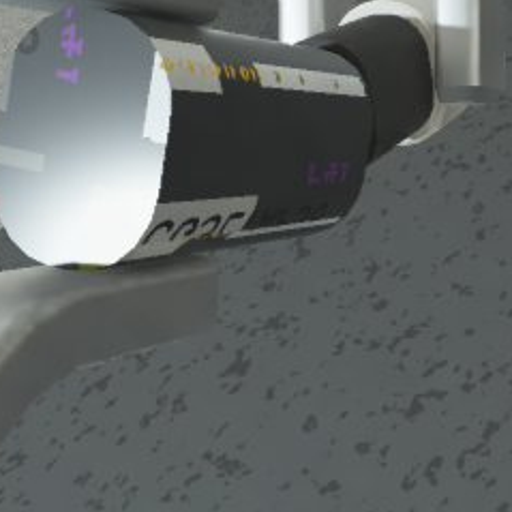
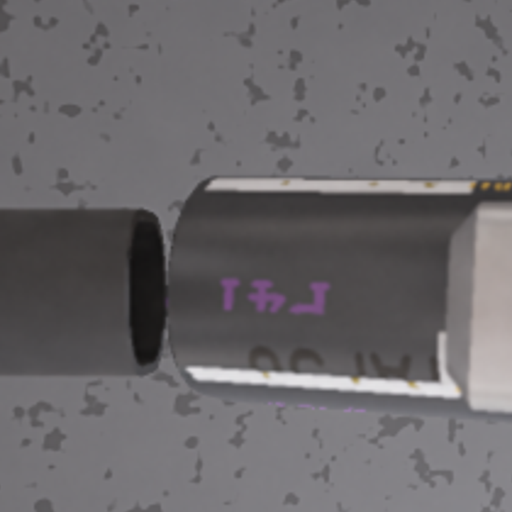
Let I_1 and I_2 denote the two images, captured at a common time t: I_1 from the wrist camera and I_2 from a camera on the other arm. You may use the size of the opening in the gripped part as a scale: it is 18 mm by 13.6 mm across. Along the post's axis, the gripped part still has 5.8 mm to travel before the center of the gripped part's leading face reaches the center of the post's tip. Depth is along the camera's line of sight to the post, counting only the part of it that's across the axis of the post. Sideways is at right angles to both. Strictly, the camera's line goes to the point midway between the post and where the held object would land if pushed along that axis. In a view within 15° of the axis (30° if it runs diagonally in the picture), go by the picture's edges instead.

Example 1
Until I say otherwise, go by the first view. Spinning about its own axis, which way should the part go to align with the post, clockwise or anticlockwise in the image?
It should go anticlockwise.
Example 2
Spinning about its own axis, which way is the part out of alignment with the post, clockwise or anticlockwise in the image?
It's out clockwise.
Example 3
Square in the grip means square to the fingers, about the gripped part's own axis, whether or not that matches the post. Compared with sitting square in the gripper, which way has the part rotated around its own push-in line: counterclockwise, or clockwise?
It has rotated clockwise, by 9 degrees.
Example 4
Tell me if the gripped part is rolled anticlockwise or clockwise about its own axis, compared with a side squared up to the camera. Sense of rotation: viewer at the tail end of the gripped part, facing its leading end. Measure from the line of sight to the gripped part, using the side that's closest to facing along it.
clockwise
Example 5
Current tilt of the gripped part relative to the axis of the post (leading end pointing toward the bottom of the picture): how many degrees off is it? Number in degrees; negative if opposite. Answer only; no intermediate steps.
16
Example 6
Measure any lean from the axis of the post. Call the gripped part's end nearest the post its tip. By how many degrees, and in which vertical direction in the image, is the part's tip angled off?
16° down
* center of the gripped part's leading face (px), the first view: (303, 140)
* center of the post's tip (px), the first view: (323, 110)
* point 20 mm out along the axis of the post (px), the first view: (233, 159)
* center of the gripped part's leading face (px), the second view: (223, 292)
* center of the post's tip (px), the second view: (148, 292)
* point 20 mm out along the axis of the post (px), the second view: (398, 292)
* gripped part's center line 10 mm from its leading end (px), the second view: (340, 297)
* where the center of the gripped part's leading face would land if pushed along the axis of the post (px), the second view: (152, 292)
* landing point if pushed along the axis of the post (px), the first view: (326, 127)
